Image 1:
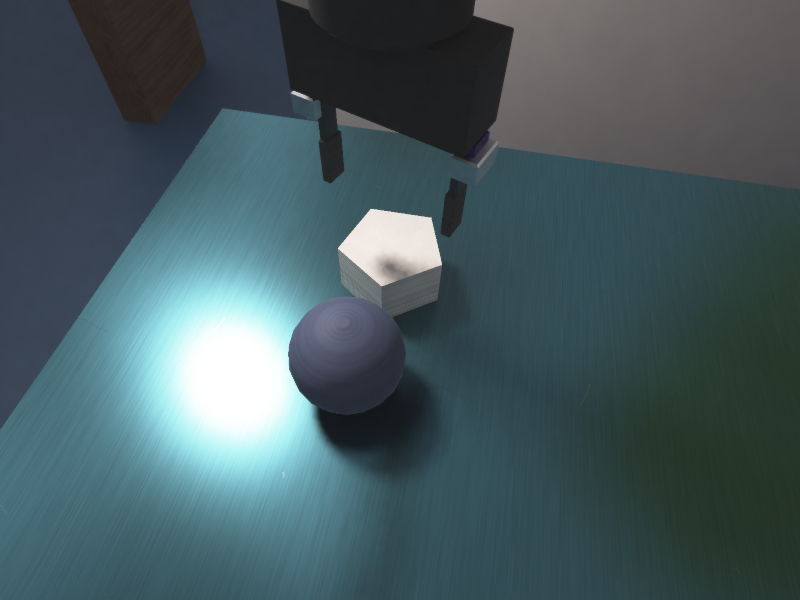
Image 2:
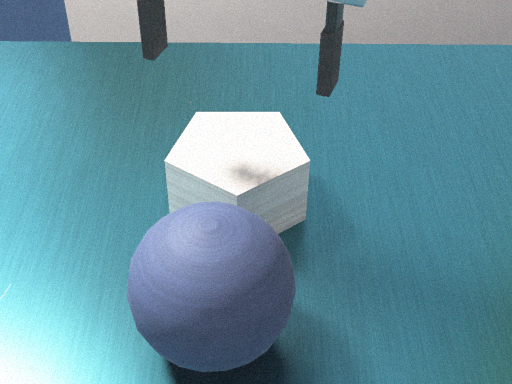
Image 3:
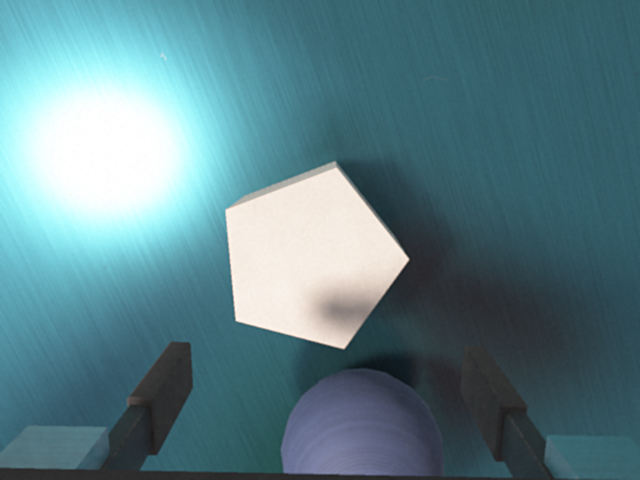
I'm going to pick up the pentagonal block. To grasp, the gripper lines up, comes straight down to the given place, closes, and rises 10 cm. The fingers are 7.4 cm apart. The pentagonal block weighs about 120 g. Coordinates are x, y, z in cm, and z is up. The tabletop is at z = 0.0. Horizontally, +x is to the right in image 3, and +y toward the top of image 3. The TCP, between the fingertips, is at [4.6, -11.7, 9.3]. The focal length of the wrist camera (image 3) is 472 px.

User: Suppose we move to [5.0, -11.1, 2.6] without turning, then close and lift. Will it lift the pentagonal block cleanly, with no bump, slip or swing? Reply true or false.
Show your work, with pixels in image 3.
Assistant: Open fingertips: [247, 273] and [427, 276]
Their height above the table: 2.6 cm
Way in: a finger hits the pentagonal block at [231, 266].
Answer: false

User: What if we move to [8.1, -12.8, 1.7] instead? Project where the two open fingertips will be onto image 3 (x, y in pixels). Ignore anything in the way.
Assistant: [322, 305] and [492, 308]

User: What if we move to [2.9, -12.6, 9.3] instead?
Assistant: [135, 394] and [398, 398]

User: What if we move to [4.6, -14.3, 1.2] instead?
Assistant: [246, 332] and [408, 335]

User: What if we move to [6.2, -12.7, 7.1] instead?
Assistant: [261, 362] and [489, 366]

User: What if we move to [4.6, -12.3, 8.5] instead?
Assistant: [201, 371] and [452, 375]

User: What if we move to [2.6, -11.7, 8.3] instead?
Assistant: [135, 347] and [383, 351]

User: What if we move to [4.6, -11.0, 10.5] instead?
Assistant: [177, 361] and [476, 366]

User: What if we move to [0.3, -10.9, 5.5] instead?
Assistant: [101, 293] and [310, 296]
